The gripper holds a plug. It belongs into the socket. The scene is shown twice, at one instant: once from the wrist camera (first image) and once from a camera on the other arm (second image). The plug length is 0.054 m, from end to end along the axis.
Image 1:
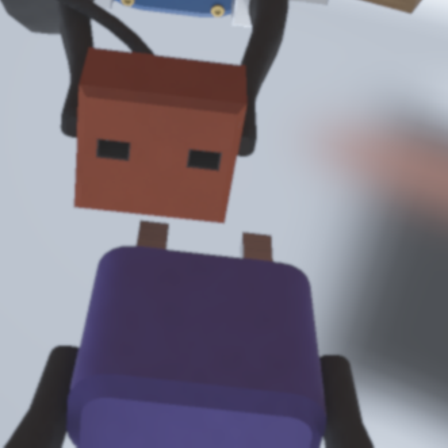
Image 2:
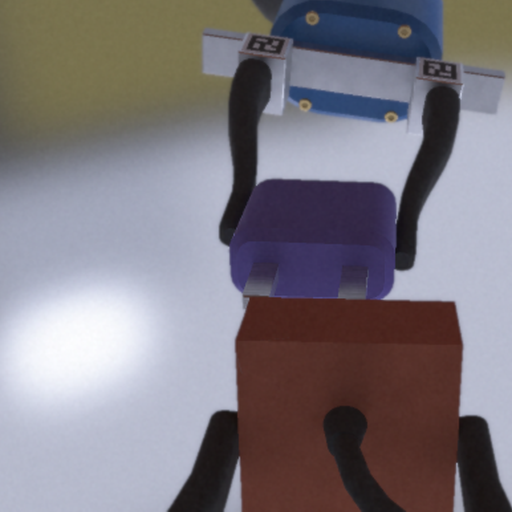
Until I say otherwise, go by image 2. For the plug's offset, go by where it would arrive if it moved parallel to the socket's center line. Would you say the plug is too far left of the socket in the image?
Yes
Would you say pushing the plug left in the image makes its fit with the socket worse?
Yes
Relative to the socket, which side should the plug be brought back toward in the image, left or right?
Right
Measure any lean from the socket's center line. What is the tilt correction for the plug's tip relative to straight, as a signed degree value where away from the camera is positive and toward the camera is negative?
-5.2°
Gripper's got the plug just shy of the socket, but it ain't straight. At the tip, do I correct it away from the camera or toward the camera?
Toward
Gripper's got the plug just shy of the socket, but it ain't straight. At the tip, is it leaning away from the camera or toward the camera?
Away
